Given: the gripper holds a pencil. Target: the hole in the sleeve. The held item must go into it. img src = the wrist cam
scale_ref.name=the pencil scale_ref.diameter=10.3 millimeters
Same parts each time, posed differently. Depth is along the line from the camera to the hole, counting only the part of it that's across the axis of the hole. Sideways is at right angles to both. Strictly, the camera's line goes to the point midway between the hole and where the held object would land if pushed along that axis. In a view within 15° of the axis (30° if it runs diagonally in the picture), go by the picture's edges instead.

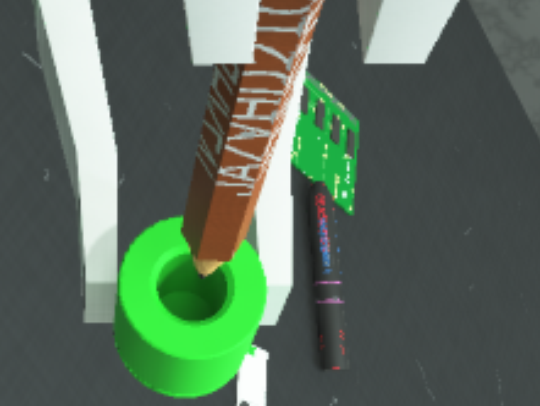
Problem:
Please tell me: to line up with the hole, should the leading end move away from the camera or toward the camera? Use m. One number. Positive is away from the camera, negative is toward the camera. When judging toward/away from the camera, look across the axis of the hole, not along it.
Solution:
+0.002
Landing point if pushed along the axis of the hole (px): (196,297)
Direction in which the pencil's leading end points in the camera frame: [-0.01, 0.53, 0.85]
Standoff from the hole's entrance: 0.011 m

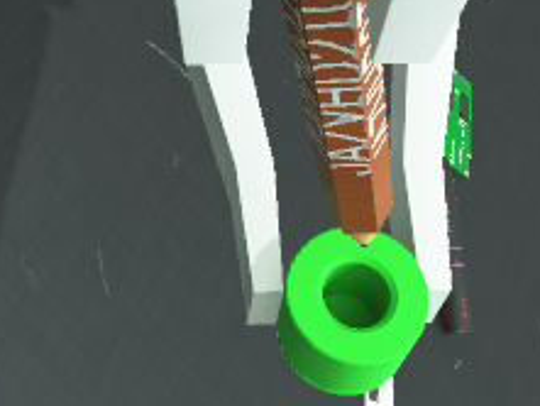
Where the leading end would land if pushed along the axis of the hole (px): (345,292)
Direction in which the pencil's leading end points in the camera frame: [0.24, 0.48, 0.84]
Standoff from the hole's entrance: 0.027 m

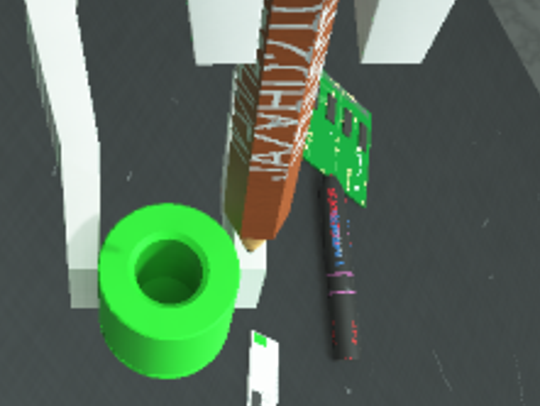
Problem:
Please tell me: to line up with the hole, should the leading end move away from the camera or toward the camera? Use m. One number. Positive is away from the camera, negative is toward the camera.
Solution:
+0.001
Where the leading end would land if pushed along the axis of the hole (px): (240,288)
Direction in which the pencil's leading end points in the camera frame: [0.07, 0.49, 0.87]
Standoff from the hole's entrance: 0.019 m

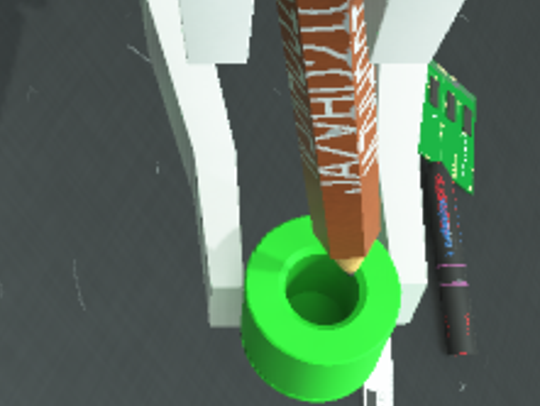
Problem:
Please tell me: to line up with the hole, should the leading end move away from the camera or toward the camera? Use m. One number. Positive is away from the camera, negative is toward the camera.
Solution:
-0.002
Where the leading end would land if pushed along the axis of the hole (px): (346,285)
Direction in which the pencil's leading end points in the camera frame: [0.22, 0.52, 0.82]
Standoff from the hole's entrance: 0.006 m

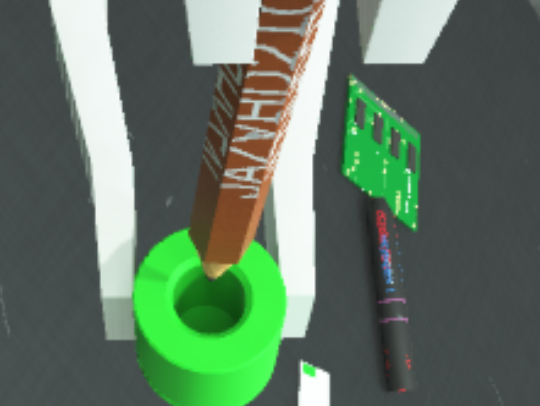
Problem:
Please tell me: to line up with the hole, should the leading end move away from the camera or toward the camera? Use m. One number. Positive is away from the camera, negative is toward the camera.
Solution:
-0.001
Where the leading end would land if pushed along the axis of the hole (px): (209,291)
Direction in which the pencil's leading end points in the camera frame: [0.00, 0.54, 0.84]
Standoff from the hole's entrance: 0.006 m

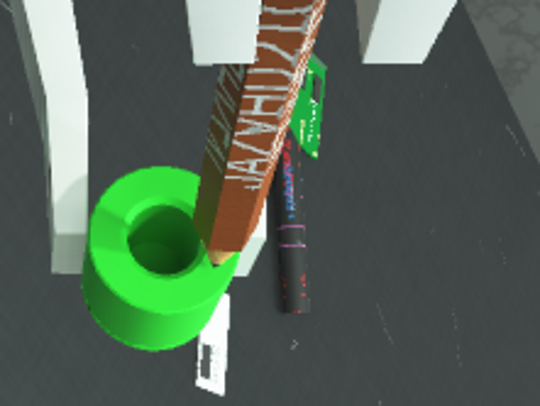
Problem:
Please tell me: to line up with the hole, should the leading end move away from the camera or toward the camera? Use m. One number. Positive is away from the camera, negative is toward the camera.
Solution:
+0.002
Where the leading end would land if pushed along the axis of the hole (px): (213,267)
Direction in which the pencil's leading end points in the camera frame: [0.01, 0.52, 0.86]
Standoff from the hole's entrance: 0.001 m

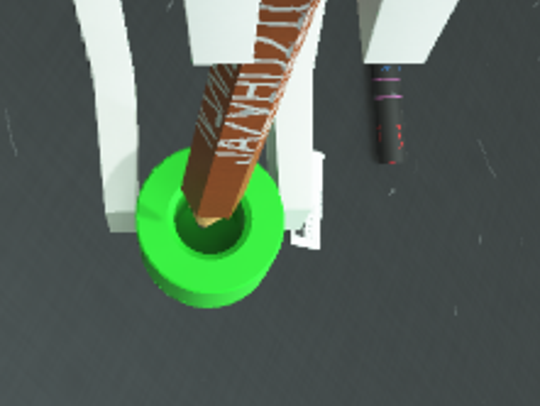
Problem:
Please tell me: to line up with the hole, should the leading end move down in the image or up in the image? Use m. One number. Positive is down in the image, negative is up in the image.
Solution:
-0.002
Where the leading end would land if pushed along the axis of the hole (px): (200,231)
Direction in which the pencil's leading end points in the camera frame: [-0.01, 0.45, 0.89]
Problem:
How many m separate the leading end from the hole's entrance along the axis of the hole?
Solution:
Hard to tell when looking along the axis: about 0.000 to 0.017 m. A look from the side would help.
